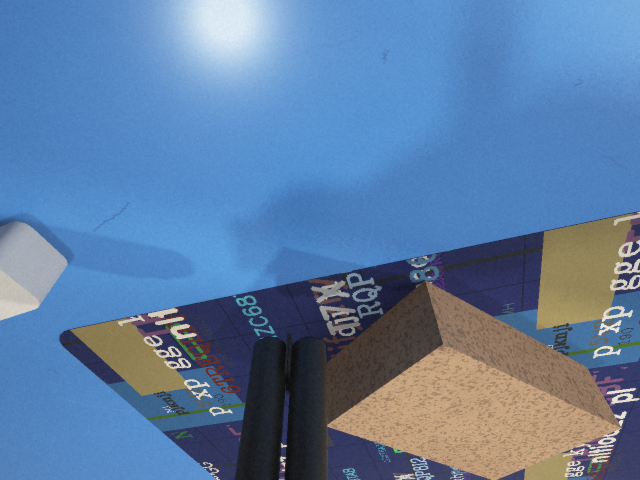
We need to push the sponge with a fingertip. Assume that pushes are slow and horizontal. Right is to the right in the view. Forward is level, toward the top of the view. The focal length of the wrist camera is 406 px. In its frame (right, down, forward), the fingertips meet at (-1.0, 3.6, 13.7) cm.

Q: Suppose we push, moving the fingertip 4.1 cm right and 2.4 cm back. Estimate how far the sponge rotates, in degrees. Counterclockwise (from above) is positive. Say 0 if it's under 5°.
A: 0

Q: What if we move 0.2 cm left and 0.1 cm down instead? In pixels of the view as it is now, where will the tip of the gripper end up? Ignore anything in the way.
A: (283, 342)

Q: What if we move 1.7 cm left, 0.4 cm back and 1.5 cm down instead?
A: (248, 319)

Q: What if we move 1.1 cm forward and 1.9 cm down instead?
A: (291, 280)

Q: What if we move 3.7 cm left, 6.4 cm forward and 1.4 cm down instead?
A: (143, 154)
